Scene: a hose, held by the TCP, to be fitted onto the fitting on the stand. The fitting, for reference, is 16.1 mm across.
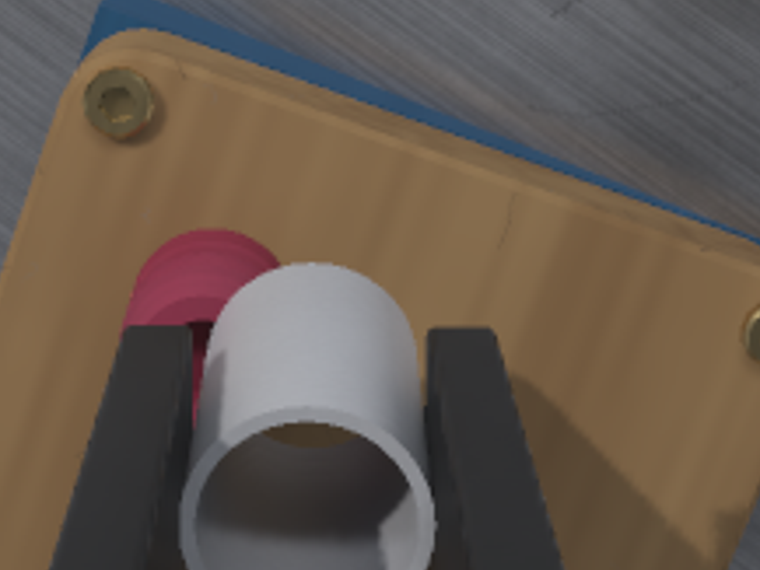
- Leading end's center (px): (312, 362)
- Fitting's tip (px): (203, 362)
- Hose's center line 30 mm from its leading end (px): (307, 495)
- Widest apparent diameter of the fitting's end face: 138 px
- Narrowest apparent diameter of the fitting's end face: 131 px
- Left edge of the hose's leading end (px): (207, 353)
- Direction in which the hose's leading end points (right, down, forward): [0.00, -0.26, 0.97]
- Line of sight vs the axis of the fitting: 18°
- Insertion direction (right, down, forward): [-0.01, -0.22, 0.98]
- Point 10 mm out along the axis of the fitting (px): (197, 397)
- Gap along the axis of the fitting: 2.0 mm
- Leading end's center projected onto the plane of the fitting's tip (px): (312, 355)
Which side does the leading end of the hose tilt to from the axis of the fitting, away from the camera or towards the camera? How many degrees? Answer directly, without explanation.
Towards, 2°
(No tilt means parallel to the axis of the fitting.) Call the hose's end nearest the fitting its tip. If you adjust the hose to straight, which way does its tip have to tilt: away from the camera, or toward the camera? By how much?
Away from the camera, 2 degrees
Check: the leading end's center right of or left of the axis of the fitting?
Right
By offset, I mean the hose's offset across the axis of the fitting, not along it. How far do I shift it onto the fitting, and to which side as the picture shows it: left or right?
9.8 mm to the left
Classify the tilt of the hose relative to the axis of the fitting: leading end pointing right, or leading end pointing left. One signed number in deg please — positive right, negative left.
0
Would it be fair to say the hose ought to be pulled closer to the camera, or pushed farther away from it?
pushed
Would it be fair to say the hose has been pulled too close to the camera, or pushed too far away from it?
pulled
